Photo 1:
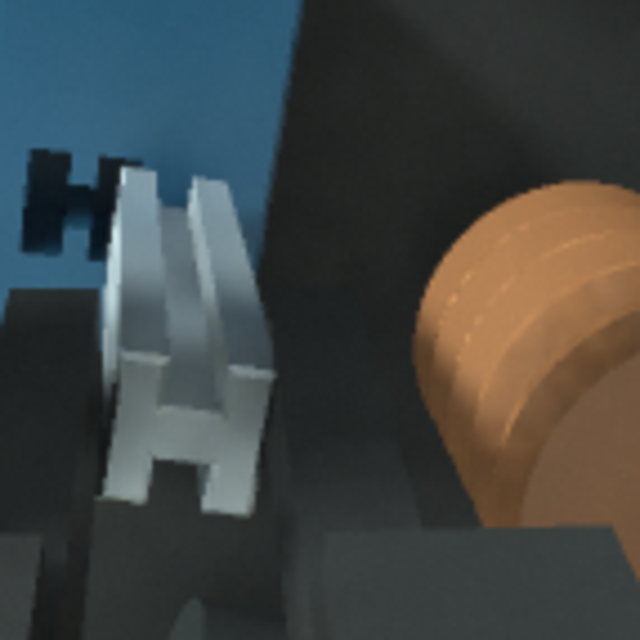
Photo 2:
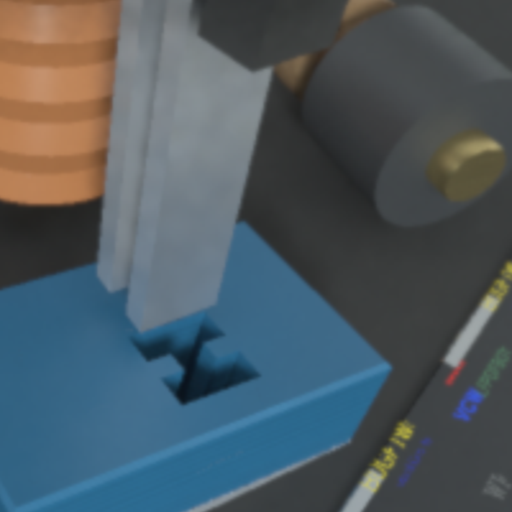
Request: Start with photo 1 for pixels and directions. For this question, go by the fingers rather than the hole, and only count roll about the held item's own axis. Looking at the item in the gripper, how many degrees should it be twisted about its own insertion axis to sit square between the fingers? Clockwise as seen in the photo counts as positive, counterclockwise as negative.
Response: -10°
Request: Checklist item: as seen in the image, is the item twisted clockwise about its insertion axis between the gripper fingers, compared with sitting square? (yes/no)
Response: Yes
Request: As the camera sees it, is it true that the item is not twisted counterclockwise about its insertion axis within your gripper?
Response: Yes
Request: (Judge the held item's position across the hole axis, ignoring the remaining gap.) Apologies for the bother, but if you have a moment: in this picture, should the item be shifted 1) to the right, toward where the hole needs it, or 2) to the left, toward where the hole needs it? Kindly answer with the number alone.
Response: 2
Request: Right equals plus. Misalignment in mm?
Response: 11.4 mm
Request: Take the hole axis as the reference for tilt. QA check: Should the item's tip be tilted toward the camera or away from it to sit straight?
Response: The tip should be tilted 6° toward the camera.
